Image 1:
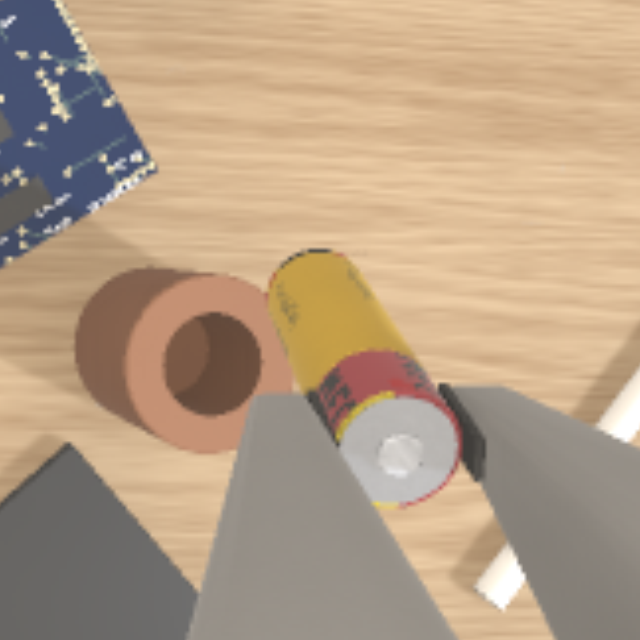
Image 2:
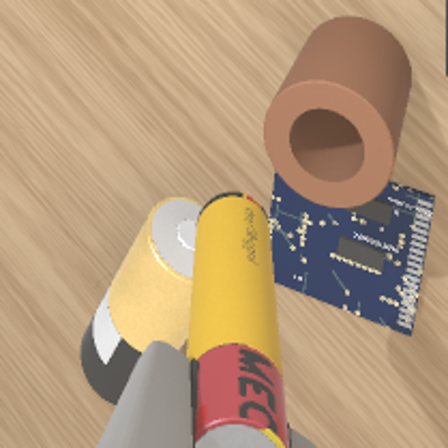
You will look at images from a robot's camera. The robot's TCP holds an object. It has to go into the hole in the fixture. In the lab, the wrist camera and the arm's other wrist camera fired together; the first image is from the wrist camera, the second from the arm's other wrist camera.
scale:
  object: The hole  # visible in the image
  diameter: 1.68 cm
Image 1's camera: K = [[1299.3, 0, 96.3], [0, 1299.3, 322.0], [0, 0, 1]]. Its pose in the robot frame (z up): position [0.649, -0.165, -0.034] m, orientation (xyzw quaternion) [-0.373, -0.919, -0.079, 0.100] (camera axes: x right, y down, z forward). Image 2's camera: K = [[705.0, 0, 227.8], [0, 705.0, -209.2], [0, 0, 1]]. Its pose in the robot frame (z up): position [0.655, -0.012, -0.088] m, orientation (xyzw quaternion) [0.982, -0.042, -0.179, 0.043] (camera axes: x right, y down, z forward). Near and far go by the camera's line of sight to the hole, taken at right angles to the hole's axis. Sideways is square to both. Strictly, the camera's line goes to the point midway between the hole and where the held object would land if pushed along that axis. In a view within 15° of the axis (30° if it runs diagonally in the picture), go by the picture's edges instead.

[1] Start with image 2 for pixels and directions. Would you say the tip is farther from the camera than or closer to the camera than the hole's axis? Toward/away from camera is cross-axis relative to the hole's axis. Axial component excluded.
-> farther

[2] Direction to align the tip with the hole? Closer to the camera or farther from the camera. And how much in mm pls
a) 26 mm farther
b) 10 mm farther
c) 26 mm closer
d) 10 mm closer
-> d

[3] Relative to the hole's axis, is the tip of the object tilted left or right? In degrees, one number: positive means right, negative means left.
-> -17

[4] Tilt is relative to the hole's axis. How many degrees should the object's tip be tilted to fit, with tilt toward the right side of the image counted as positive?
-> 17°

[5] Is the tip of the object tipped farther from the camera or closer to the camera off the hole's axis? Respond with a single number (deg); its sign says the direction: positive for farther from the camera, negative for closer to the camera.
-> 13

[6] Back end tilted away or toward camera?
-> toward

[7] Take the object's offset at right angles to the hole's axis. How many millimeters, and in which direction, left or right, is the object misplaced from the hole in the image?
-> 10 mm, left

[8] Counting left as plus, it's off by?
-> 10 mm
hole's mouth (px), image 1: (212, 364)
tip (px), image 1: (314, 295)
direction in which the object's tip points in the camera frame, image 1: [-0.02, -0.36, 0.93]
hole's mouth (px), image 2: (326, 145)
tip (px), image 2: (232, 226)
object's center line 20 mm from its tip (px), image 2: (233, 301)
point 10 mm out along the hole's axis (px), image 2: (315, 172)
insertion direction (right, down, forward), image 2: [0.35, -0.10, 0.93]
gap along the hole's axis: 24 mm
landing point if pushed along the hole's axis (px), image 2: (268, 155)
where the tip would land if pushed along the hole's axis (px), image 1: (254, 287)

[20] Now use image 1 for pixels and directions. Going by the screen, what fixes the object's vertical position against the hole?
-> Bring it lower

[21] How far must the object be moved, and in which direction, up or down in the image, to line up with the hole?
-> 14 mm down

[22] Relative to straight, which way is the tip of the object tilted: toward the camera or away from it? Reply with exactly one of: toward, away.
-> away

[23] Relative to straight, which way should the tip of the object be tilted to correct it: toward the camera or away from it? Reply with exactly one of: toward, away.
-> toward
